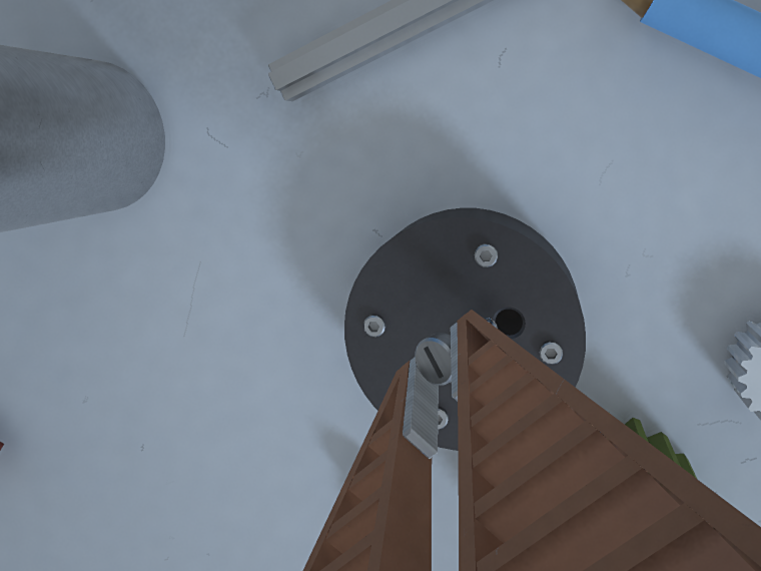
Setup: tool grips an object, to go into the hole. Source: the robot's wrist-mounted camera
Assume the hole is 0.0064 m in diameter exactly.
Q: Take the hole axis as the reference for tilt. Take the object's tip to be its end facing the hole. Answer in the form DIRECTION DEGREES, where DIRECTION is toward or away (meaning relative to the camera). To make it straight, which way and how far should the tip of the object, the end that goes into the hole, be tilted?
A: away 4
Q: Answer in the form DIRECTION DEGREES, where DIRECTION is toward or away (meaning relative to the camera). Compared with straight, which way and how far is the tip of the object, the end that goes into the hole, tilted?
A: toward 4
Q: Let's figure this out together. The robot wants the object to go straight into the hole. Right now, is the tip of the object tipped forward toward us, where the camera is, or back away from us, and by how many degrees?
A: Forward toward us, 4 degrees.
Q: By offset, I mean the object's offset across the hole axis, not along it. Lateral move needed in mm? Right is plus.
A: 4.4 mm
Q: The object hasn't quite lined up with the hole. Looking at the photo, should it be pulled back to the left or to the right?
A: It should be pulled back to the right.
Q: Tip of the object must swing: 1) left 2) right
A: 1
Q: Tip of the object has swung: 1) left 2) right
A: 2
